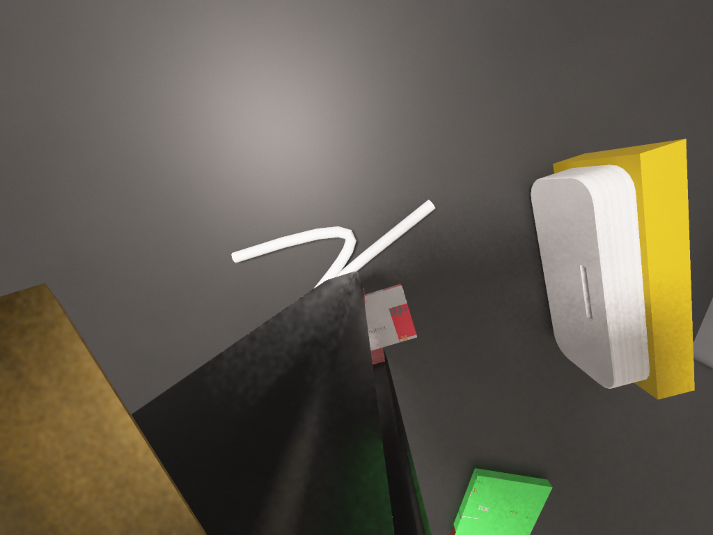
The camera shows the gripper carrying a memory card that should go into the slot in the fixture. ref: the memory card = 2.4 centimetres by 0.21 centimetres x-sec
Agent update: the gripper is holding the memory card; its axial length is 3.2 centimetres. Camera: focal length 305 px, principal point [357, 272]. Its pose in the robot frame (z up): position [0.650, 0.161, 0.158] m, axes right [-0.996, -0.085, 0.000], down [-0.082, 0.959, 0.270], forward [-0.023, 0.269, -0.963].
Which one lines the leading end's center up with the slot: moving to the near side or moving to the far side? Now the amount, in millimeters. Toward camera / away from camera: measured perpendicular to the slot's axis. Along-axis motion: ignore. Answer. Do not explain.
Far side, 15 mm
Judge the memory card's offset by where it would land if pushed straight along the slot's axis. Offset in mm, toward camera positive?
15 mm
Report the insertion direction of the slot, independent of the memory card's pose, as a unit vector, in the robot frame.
[-0.92, -0.39, 0.00]
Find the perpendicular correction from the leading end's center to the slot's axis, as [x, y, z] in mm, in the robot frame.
[-7.5, 17.6, -7.0]
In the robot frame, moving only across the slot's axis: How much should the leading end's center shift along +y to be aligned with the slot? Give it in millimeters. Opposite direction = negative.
18
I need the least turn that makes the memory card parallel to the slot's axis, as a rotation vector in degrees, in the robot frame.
[0, 0, 0]
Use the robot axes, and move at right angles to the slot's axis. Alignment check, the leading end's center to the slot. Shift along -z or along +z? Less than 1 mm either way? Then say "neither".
-z
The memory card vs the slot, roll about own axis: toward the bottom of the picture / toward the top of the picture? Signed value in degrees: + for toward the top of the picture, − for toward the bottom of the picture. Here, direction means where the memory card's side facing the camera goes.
0
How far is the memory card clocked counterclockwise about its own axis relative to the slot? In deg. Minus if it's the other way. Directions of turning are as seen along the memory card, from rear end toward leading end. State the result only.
0
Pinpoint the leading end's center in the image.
[409, 310]
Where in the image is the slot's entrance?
[586, 293]
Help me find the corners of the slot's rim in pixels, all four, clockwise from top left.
[580, 266], [585, 267], [592, 320], [587, 317]
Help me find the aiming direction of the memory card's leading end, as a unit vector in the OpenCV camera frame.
[0.95, -0.30, -0.08]
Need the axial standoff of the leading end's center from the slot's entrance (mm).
75 mm
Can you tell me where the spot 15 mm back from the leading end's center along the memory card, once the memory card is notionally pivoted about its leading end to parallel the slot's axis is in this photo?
[374, 321]
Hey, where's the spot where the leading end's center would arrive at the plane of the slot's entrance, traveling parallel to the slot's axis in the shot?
[593, 255]
